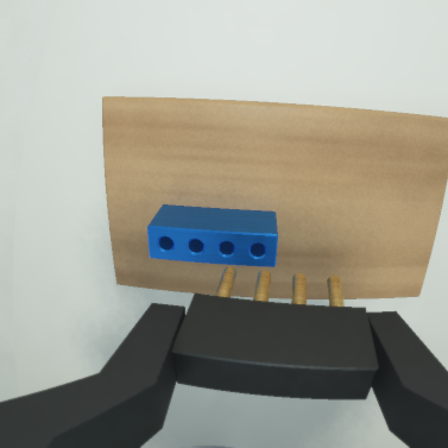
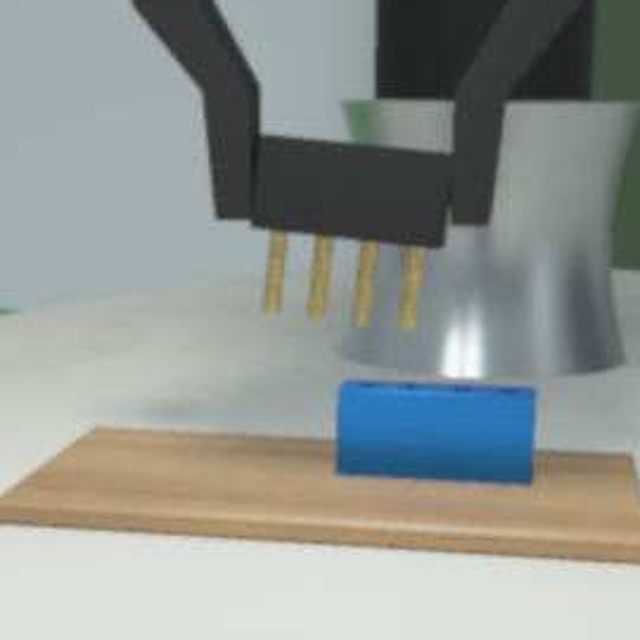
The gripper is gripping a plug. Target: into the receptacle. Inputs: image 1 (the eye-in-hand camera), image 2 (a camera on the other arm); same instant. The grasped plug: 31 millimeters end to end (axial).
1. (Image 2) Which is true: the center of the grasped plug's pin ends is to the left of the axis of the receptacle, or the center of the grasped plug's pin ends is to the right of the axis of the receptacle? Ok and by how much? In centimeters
Left, 1.8 cm
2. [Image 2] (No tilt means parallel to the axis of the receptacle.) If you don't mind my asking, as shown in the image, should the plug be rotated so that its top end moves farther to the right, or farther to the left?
Its top end should move 5° farther to the left.
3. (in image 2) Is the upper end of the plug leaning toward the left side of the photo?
No
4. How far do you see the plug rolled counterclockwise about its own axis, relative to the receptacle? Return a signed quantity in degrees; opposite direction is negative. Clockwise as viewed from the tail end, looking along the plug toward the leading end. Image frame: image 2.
0
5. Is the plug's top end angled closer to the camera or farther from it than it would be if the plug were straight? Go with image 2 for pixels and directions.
It's angled farther from the camera.
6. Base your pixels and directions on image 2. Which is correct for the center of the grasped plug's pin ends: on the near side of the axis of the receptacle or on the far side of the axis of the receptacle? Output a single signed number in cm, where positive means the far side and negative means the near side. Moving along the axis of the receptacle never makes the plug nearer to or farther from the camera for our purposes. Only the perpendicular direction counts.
0.2
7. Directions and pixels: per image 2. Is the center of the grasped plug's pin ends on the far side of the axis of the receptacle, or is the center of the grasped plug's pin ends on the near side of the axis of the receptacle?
Far side
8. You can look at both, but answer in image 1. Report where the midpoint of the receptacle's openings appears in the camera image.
(211, 248)
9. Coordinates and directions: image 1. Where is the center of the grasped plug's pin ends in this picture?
(281, 277)
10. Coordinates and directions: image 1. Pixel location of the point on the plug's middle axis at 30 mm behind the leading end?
(273, 379)
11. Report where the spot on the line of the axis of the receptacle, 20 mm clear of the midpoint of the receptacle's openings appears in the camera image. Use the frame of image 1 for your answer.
(198, 292)
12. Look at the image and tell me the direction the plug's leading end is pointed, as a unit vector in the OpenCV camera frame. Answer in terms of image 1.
[0.07, -0.30, 0.95]
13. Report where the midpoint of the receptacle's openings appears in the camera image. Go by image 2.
(437, 387)
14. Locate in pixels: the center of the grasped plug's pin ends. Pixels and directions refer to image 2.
(338, 320)
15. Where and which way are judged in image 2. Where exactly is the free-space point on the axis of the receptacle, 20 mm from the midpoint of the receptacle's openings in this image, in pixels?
(441, 272)
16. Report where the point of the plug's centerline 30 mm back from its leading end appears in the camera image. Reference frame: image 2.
(358, 147)
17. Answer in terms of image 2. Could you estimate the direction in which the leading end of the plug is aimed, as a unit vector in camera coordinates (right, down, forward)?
[-0.10, 0.98, 0.15]
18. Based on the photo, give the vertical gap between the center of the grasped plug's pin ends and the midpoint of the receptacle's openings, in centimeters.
1.1 cm
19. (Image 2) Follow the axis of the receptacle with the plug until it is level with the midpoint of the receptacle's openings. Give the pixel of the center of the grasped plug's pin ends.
(336, 382)
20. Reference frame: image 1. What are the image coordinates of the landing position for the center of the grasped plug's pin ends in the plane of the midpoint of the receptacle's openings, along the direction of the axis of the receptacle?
(279, 254)
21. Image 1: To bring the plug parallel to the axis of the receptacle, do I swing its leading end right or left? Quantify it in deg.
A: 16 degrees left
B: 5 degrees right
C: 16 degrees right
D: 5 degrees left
D
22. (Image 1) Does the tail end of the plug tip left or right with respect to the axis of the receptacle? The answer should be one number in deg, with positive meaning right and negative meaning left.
-5
